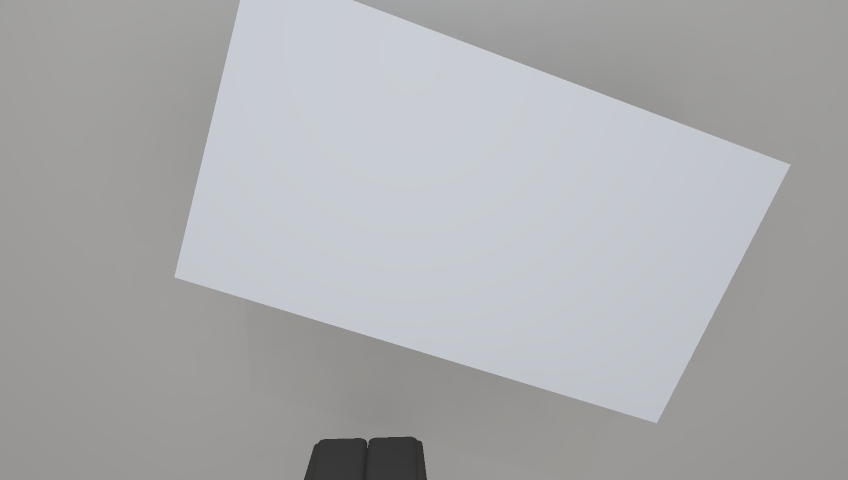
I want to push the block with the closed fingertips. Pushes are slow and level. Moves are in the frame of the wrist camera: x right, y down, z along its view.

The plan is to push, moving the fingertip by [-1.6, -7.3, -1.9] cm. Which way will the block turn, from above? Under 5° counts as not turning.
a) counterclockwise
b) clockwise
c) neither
b
